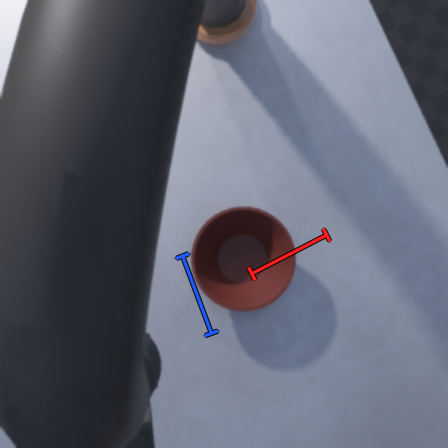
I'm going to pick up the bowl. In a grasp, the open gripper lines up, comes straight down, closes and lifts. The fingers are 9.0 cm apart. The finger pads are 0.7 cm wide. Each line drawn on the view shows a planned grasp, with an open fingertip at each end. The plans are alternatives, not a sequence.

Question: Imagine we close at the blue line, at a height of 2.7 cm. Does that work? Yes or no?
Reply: No

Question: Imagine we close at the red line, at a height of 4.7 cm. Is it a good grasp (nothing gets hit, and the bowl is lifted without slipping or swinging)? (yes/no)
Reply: no
